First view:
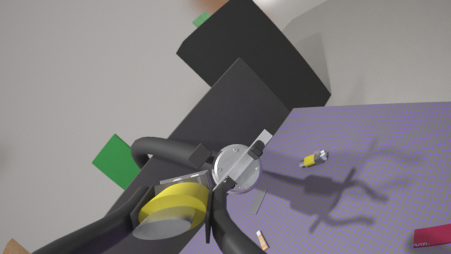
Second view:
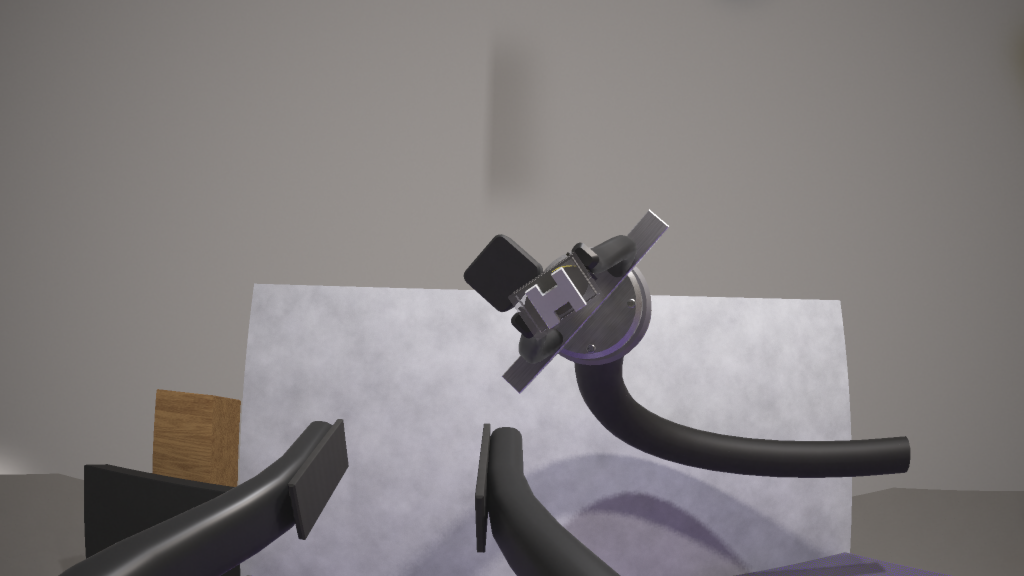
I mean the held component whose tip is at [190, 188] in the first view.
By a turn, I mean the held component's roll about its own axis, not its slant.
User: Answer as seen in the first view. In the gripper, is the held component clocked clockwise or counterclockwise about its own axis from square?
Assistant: Counterclockwise

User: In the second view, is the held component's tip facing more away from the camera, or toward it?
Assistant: Toward

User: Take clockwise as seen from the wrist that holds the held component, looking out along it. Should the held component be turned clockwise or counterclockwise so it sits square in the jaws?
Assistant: Clockwise

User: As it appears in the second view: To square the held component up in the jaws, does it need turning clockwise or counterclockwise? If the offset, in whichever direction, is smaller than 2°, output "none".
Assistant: Counterclockwise

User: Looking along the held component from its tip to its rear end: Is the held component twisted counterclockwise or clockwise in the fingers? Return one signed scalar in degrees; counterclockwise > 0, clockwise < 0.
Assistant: -15
